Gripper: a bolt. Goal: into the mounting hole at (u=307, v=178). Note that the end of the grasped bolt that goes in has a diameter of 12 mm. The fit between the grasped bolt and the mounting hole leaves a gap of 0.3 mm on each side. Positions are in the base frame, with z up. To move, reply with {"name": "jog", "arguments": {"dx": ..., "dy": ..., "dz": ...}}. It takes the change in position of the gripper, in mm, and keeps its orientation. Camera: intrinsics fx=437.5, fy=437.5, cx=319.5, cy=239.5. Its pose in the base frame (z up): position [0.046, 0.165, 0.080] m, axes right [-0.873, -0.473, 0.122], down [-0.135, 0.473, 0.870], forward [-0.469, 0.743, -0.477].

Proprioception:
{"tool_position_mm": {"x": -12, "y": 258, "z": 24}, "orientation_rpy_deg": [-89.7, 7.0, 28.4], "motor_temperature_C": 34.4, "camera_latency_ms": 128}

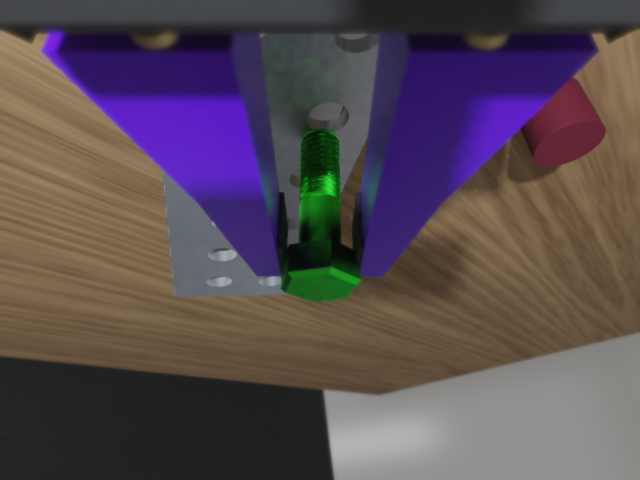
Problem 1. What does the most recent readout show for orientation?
[-89.7, 7.0, 28.4]
